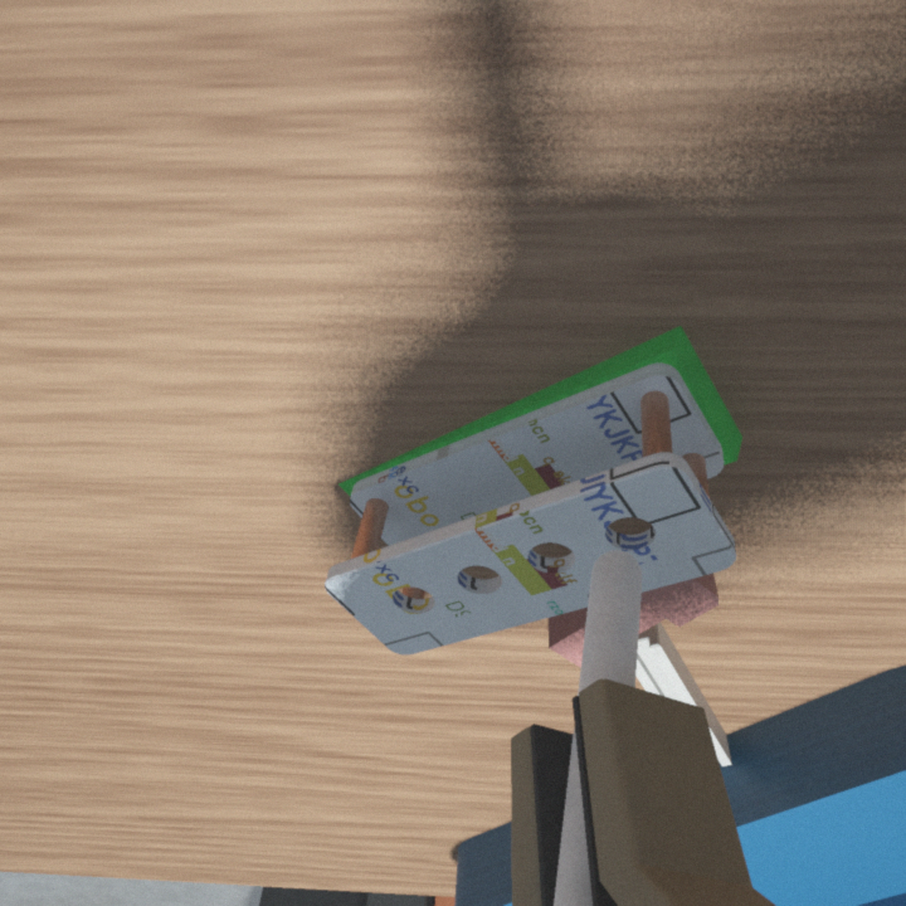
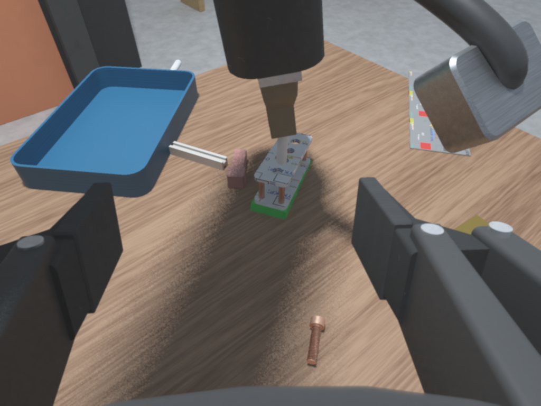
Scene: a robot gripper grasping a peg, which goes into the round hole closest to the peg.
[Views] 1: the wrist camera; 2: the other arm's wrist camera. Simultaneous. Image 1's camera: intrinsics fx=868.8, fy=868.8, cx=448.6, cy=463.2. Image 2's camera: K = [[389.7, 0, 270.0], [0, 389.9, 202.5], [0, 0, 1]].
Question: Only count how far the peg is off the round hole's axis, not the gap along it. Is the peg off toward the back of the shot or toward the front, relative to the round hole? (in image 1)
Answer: Toward the front
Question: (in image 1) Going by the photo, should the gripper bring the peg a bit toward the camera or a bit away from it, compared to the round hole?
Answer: A bit away from the camera, 1.7 mm.
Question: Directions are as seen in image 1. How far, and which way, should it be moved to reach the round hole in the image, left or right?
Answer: 2.0 mm right
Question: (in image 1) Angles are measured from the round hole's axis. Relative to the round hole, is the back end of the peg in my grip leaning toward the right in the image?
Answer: No
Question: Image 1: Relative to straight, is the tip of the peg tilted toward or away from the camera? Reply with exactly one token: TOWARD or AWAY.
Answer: TOWARD
